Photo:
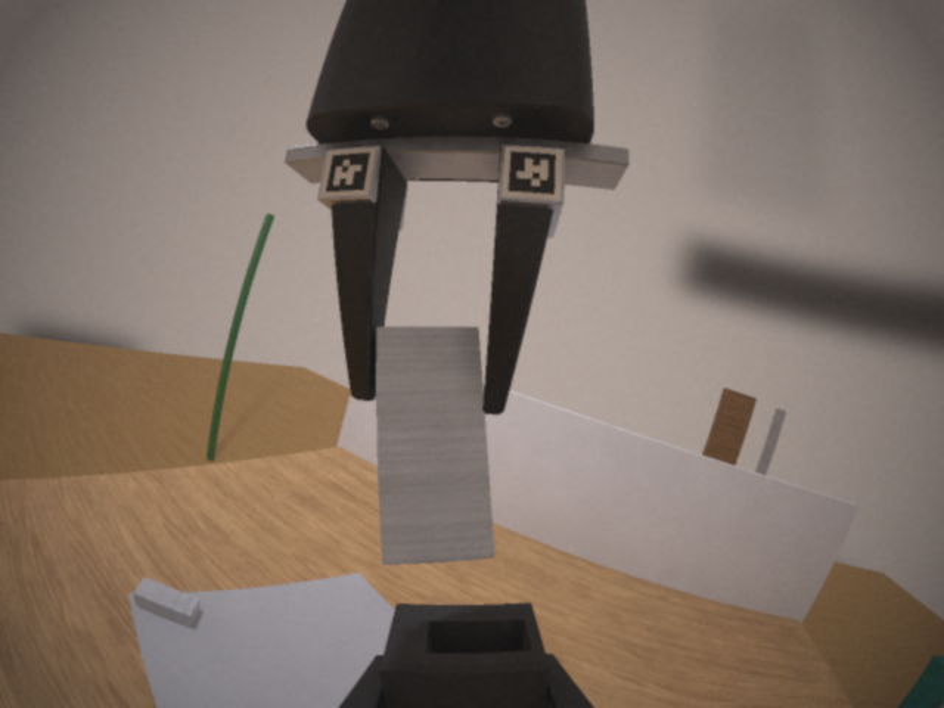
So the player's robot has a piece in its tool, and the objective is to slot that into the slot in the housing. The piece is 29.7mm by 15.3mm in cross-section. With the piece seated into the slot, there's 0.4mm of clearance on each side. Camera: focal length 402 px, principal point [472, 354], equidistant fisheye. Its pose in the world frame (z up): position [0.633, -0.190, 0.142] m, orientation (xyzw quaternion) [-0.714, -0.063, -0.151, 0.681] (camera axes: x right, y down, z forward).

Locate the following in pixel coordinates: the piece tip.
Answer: [437, 558]
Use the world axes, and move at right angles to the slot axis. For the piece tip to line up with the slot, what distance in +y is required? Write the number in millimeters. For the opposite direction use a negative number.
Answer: -3.4
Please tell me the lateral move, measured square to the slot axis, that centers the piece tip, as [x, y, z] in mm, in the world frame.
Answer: [10.7, -3.4, 3.5]
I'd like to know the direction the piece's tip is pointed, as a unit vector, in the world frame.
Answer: [0.30, -0.38, -0.88]
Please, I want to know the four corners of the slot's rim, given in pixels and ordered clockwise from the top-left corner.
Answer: [429, 620], [524, 619], [532, 650], [425, 652]
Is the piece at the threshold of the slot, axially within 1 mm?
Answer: No
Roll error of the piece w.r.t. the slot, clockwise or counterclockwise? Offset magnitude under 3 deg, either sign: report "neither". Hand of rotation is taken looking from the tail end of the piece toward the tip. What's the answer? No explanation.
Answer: Counterclockwise
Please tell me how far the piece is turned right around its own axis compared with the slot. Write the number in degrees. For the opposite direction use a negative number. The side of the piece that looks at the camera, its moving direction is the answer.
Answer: +8
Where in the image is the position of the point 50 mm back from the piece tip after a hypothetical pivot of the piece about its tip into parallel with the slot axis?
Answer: [433, 381]
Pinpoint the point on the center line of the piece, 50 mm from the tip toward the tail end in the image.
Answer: [428, 386]
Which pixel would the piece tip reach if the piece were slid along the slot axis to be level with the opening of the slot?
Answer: [440, 631]
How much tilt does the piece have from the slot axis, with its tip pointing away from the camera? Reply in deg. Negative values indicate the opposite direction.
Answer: -19
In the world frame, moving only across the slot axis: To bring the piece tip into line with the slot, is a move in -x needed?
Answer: No
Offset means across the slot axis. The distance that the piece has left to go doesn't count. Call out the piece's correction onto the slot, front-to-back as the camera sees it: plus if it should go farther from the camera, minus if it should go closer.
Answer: -2.5 mm
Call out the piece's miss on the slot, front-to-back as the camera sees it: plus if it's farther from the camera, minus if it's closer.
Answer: +2.5 mm
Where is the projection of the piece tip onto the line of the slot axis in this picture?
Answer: [478, 562]
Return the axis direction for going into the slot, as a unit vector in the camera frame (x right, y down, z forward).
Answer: [0.00, 1.00, 0.01]
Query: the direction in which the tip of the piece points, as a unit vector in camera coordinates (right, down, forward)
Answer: [0.06, 0.95, -0.31]
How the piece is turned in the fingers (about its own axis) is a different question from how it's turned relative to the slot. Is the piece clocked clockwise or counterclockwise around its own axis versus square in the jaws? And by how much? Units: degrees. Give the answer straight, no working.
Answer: Counterclockwise, 14 deg
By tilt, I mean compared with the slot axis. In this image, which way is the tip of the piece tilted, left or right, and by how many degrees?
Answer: Right, 3 degrees
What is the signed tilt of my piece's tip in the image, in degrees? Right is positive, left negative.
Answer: 3°
